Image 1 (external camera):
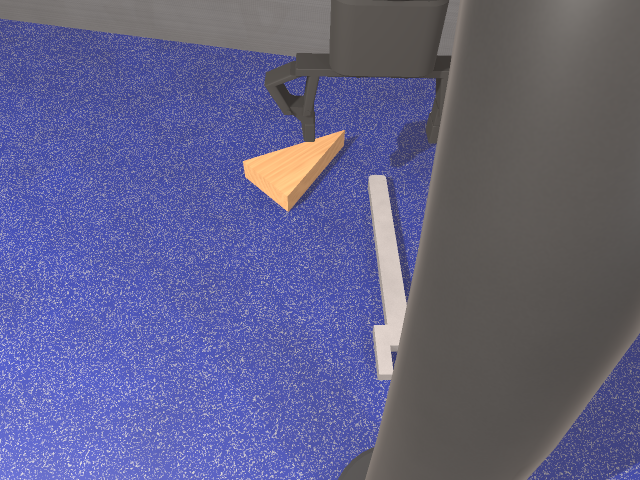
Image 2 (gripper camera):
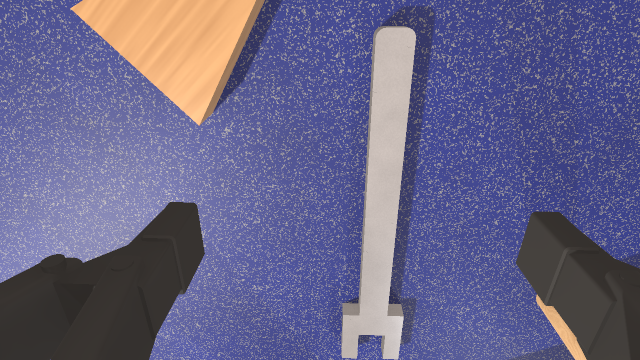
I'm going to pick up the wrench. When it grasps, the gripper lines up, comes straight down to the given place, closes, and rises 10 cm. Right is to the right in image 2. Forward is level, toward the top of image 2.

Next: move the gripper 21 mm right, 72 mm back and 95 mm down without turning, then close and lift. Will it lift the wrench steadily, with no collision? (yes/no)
yes

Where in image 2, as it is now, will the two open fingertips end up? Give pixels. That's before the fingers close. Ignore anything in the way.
(302, 239) and (456, 244)

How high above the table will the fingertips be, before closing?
7 mm

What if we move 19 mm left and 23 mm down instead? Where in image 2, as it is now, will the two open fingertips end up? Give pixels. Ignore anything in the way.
(168, 192) and (435, 199)

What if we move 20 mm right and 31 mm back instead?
(274, 308) and (561, 317)

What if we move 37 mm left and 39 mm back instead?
(113, 321) and (385, 331)

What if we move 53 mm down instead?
(241, 159) and (464, 165)

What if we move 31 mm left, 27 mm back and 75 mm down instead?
(196, 190) and (380, 195)

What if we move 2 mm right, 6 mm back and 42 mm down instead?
(242, 183) and (476, 189)

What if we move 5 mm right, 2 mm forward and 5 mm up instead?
(213, 234) and (551, 243)

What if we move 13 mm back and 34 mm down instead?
(233, 208) and (473, 214)
